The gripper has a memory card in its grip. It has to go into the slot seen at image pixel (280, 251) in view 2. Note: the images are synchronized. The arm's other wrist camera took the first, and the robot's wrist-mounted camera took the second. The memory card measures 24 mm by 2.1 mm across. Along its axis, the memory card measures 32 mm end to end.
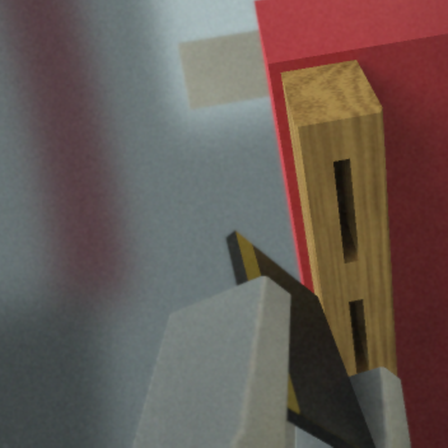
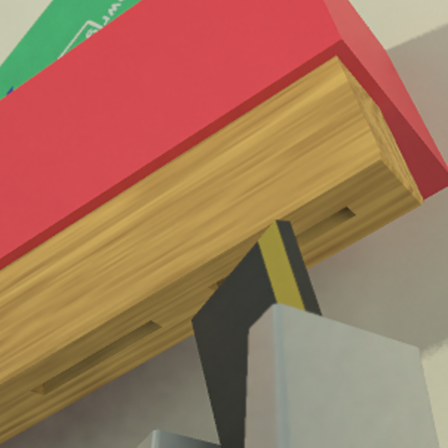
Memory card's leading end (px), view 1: [274, 268]
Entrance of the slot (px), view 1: [347, 214]
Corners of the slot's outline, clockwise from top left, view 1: [333, 161], [350, 158], [359, 260], [344, 263]
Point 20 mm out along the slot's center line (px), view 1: [372, 290]
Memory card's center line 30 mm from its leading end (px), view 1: [323, 423]
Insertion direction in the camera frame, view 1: [-0.14, -0.51, 0.85]
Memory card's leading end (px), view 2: [236, 272]
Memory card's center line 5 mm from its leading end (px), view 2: [246, 307]
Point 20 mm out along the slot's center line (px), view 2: [317, 373]
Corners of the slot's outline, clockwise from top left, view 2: [207, 287], [346, 206], [356, 215], [219, 294]
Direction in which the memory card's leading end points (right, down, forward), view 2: [-0.28, -0.76, 0.59]
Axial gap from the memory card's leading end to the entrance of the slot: 10.3 mm
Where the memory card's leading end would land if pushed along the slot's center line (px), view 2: [221, 210]
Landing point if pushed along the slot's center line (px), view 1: [269, 230]
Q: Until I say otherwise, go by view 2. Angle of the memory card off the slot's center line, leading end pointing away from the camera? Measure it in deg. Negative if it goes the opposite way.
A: -7
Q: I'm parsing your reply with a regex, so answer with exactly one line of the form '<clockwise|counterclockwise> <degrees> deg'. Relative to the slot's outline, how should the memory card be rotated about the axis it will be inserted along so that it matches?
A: clockwise 30 deg
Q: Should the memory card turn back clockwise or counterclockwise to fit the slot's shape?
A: clockwise
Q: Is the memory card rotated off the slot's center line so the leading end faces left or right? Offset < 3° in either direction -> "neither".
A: neither
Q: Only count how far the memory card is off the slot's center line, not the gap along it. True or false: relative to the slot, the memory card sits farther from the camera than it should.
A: False
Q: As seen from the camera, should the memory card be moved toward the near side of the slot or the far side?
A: far
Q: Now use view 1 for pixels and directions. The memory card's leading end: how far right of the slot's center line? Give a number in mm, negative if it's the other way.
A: -15.1
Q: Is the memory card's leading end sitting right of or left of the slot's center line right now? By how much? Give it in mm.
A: Left, 15.1 mm
